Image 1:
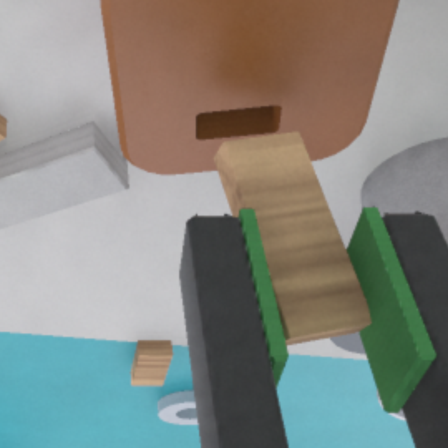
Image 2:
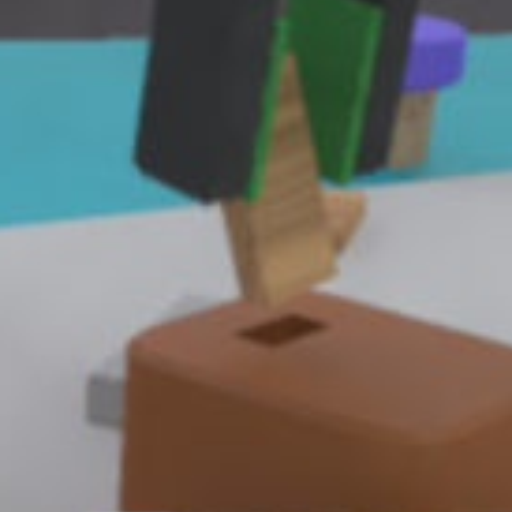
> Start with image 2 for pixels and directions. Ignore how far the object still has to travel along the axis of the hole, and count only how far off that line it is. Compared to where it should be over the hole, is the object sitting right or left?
right
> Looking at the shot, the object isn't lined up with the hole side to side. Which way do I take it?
Left
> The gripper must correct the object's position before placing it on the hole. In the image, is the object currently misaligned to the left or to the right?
To the right
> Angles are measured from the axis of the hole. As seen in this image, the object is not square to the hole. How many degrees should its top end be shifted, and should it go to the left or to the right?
16 degrees, to the right
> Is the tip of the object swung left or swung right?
It's swung right.
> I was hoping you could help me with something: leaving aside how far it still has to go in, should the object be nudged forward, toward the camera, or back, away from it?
back
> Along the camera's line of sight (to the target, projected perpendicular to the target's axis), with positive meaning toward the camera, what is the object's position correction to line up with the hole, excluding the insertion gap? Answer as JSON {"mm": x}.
{"mm": -3}
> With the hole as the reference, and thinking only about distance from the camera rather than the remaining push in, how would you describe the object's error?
Closer to the camera than the target
